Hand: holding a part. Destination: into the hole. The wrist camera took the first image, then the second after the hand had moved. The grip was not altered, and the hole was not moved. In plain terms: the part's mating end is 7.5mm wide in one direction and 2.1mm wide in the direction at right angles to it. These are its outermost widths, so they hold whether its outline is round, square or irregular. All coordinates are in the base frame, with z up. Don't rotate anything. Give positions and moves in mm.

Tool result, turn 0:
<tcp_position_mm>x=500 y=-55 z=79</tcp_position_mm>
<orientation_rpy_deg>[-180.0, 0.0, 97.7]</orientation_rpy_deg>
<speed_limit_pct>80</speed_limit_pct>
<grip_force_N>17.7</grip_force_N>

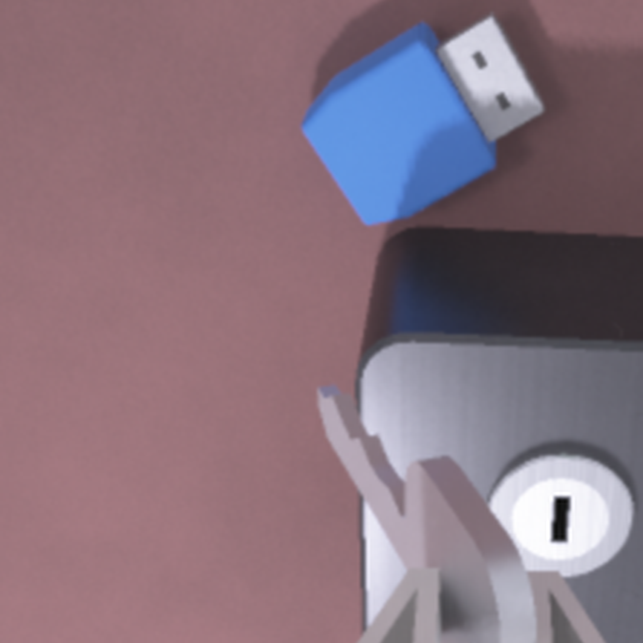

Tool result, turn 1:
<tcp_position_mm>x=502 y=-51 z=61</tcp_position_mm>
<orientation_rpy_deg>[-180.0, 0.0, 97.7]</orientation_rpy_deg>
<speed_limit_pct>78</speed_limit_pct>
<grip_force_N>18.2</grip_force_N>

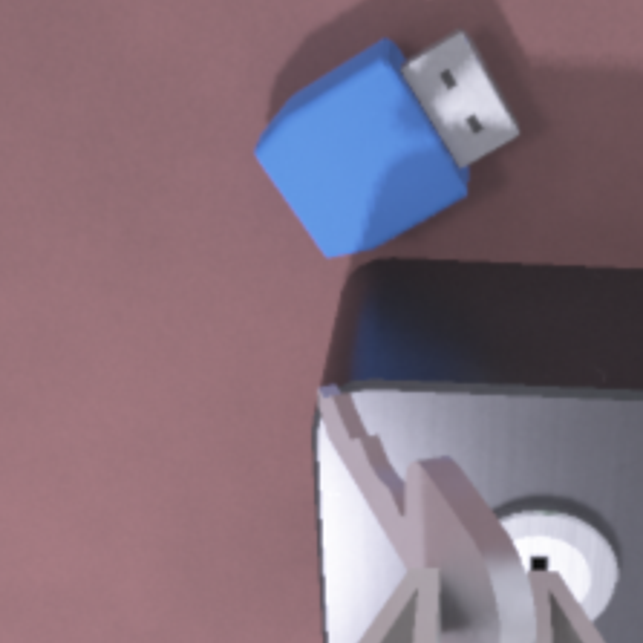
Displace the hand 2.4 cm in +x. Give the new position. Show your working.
Now at x=502 y=-51 z=61
Move by x=24 y=0 z=0
x: 502 + 24 = 526
y: -51 + 0 = -51
z: 61 + 0 = 61
So: x=526 y=-51 z=61
